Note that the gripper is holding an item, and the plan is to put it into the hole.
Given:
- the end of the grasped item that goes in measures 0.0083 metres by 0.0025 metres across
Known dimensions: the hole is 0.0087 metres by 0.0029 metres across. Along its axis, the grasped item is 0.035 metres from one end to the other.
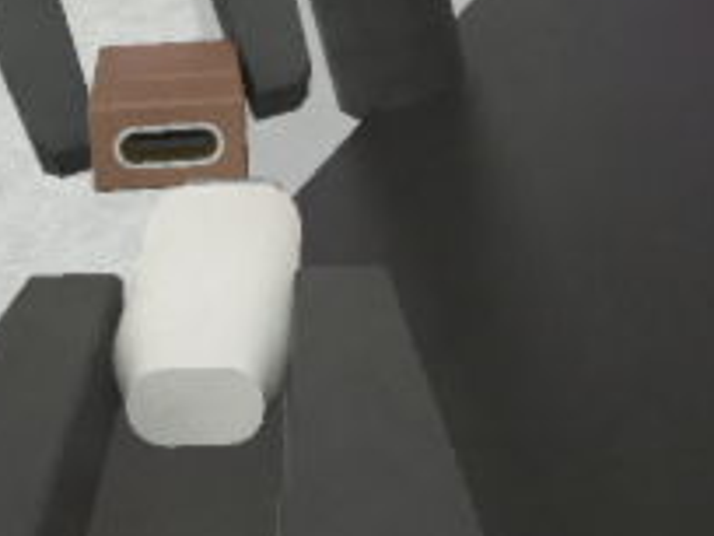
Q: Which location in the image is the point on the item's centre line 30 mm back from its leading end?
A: (201, 366)
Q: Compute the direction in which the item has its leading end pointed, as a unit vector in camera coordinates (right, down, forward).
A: [0.03, -0.26, 0.96]
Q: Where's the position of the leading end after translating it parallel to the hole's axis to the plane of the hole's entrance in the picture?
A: (226, 146)
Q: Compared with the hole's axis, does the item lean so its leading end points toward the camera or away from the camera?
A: toward
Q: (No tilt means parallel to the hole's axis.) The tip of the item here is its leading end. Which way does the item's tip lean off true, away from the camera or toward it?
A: Toward
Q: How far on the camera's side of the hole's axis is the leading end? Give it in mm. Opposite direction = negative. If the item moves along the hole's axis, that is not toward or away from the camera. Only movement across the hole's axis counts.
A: -0.4
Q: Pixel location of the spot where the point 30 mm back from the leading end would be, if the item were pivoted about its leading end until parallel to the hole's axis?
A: (249, 345)
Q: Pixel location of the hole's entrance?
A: (169, 145)
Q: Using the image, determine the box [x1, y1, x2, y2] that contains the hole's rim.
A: [119, 127, 218, 164]
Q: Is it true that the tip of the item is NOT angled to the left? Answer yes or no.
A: yes
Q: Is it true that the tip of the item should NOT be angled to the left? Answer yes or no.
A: no
